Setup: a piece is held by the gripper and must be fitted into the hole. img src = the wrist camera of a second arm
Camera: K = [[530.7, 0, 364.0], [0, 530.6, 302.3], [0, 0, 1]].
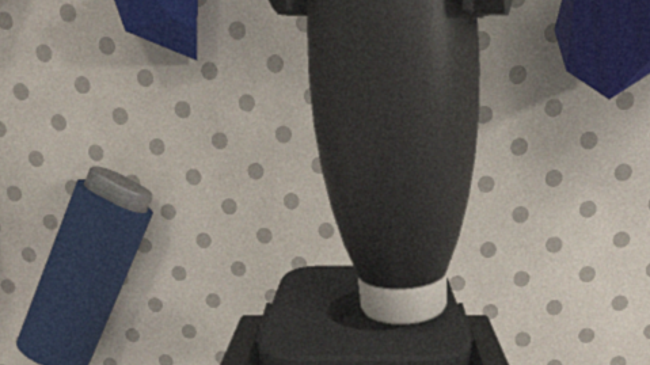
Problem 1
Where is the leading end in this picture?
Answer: (403, 305)
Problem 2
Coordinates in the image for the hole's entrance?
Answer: (374, 308)
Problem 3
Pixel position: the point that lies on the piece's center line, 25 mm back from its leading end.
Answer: (398, 188)
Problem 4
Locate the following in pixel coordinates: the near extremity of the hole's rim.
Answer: (372, 330)
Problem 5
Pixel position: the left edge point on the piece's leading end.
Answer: (363, 307)
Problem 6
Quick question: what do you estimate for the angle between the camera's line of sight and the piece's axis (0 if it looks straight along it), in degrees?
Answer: 65
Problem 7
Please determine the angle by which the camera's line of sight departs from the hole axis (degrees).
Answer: 65
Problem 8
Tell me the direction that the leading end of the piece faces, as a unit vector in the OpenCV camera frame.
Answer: [0.07, 0.91, 0.41]
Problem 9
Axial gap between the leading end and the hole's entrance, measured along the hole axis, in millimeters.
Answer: 1.9 mm
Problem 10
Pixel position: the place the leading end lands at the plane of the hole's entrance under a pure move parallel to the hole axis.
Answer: (403, 313)
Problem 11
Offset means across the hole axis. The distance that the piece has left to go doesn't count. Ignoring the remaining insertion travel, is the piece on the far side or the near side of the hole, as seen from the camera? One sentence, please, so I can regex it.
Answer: It is on the near side.
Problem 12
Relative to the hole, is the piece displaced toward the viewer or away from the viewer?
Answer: Toward the viewer
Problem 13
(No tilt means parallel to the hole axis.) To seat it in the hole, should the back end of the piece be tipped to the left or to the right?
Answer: right
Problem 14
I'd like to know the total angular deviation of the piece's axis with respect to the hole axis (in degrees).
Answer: 4
